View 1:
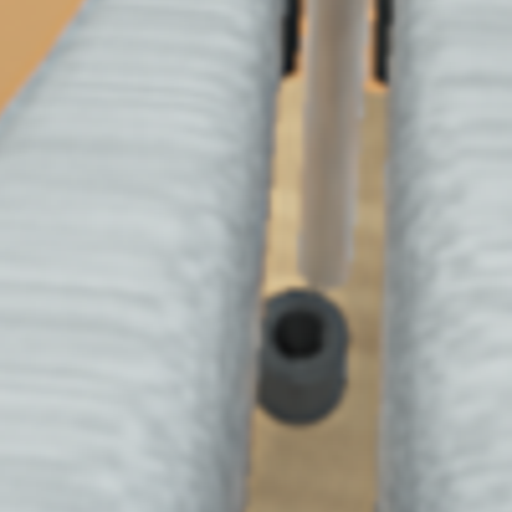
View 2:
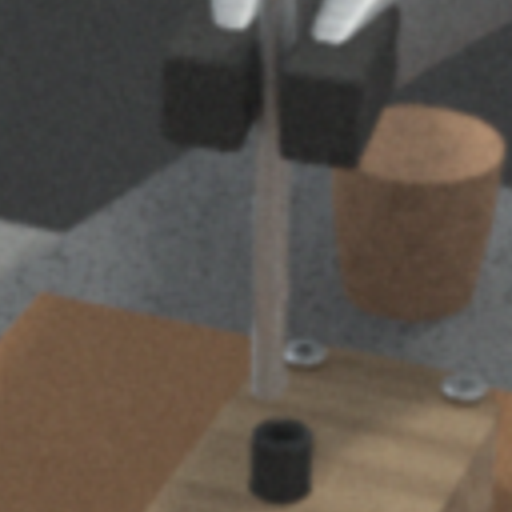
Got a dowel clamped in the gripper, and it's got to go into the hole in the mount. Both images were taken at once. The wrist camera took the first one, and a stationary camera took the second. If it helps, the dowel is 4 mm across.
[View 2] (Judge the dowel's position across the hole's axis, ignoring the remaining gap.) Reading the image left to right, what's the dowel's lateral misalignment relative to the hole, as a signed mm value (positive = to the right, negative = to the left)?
-2.0 mm
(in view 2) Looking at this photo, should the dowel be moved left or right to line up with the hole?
It should be moved right.
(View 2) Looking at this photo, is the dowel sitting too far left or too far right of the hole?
It's sitting too far left.
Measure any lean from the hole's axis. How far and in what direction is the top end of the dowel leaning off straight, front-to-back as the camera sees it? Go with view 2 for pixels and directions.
6° toward the camera
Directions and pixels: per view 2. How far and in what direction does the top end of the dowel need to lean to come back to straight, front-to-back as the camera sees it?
6° away from the camera
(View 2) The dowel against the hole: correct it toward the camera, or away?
away
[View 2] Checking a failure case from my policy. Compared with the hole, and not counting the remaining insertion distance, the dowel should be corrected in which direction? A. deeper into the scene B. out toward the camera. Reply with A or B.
A
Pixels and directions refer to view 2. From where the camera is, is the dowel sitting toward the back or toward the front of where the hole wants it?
front
